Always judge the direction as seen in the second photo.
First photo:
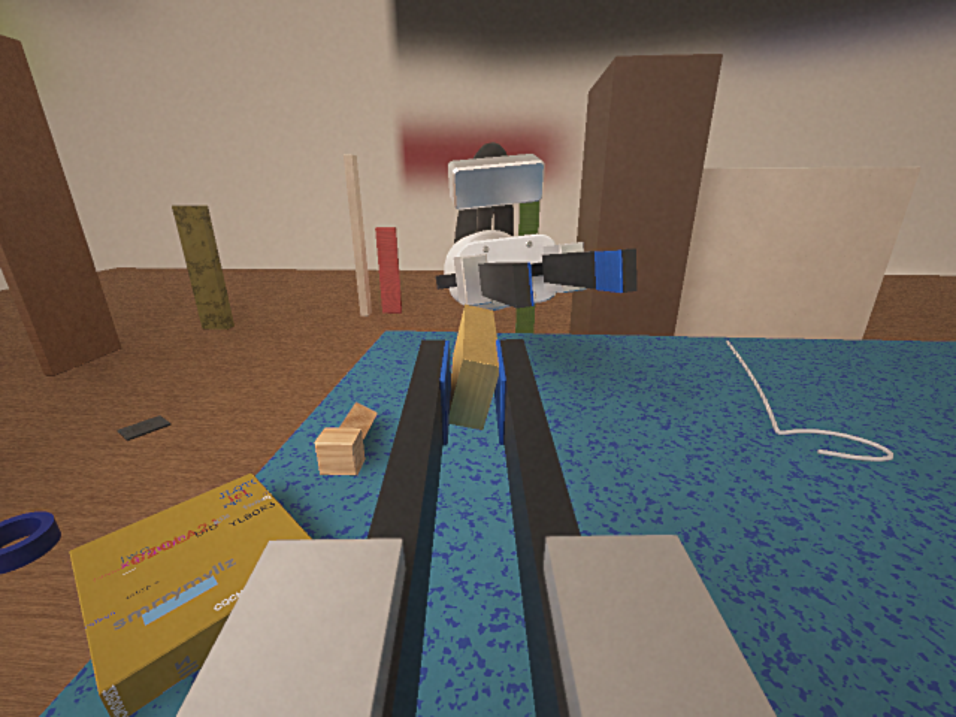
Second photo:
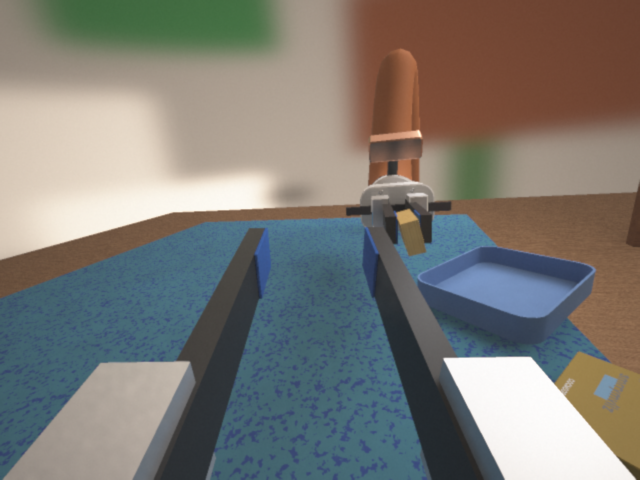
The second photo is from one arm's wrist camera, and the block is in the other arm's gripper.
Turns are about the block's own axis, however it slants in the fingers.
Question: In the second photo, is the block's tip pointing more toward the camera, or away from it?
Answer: toward
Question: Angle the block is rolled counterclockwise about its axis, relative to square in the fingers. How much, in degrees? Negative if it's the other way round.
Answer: +13.4
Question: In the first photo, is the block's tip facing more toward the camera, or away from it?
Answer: away
